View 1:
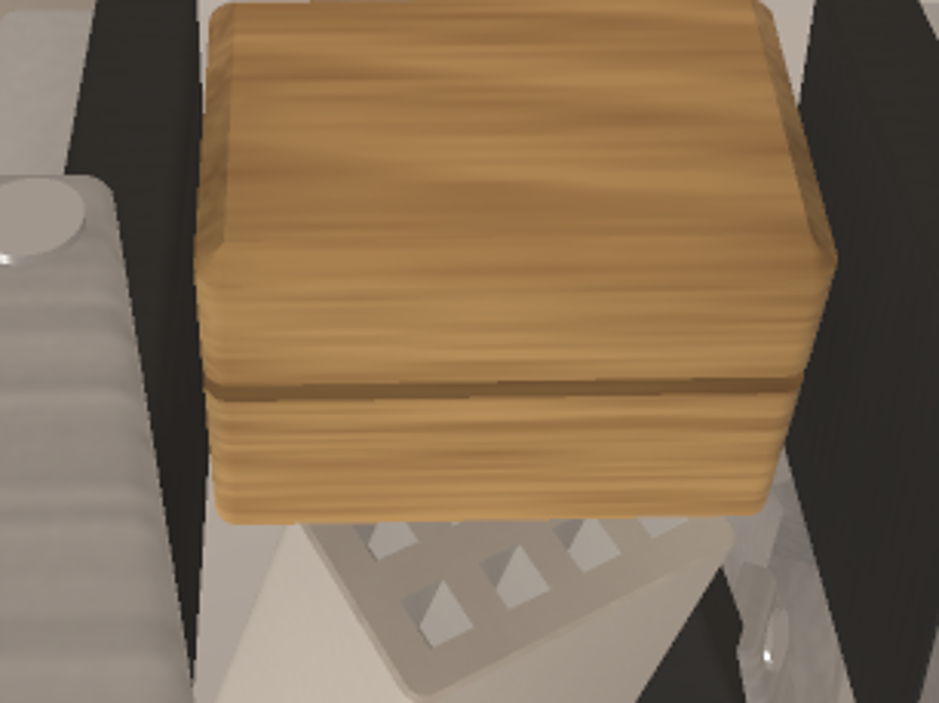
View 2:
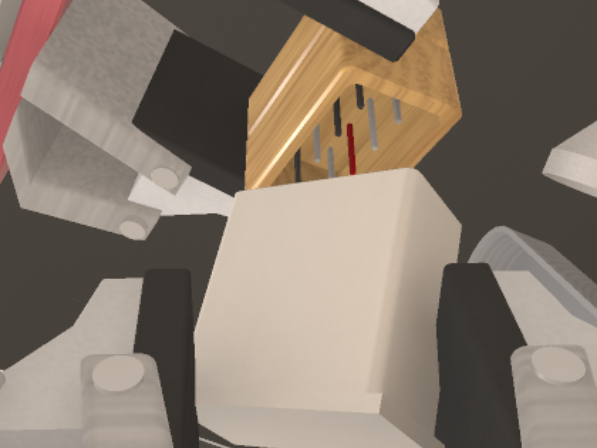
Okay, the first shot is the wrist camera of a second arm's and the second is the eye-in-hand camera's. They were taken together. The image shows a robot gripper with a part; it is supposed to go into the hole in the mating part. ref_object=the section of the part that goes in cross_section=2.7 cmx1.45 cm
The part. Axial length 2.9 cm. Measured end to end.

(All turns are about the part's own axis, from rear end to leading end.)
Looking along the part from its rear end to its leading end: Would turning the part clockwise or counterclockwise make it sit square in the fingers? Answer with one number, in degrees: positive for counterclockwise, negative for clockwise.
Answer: -35
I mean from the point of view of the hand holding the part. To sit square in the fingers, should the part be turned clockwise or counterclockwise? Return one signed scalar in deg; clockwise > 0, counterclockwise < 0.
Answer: 35
